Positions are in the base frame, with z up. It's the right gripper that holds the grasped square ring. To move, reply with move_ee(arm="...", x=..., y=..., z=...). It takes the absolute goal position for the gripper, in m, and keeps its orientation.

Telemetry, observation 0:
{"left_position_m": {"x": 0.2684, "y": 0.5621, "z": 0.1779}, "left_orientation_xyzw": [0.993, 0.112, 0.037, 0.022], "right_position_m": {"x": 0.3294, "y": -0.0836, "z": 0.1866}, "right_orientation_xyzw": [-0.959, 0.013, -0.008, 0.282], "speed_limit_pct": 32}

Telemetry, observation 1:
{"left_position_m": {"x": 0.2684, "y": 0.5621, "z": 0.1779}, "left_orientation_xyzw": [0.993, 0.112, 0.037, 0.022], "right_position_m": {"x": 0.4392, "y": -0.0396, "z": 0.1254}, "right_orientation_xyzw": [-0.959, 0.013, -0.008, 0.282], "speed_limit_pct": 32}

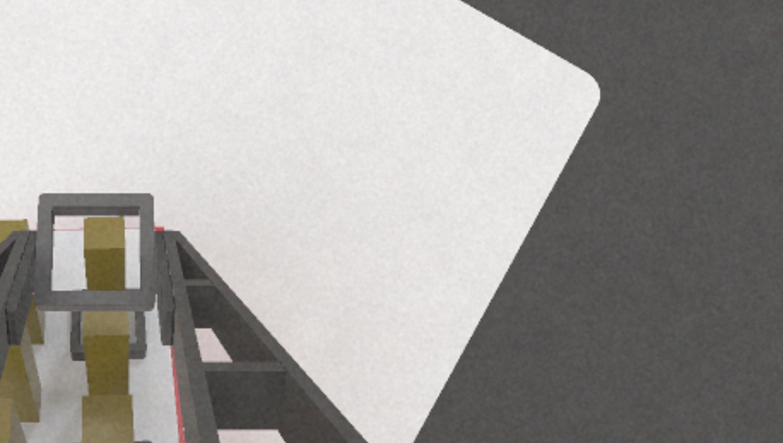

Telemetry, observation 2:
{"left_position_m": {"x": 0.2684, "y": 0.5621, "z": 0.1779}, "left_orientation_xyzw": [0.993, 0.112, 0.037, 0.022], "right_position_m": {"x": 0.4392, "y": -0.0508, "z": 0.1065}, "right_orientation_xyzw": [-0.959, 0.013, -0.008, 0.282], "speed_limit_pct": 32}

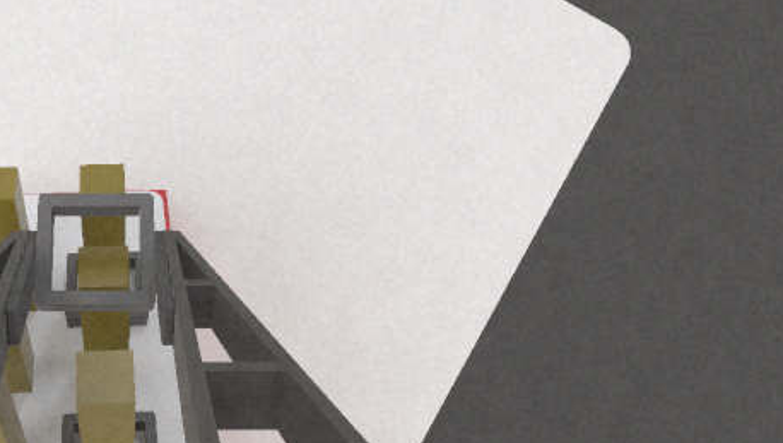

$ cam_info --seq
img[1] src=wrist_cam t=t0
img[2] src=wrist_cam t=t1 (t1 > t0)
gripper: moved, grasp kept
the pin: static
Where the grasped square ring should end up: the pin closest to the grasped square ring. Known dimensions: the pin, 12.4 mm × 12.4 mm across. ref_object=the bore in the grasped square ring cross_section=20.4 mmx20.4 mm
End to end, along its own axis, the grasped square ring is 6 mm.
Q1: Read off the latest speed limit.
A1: 32%

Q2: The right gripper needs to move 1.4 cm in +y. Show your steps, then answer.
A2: Now at {"x": 0.4392, "y": -0.0508, "z": 0.1065}
Move by {"x": 0.0000, "y": 0.0140, "z": 0.0000}
x: 0.4392 + 0.0000 = 0.4392
y: -0.0508 + 0.0140 = -0.0368
z: 0.1065 + 0.0000 = 0.1065
Answer: move_ee(arm="right", x=0.4392, y=-0.0368, z=0.1065)
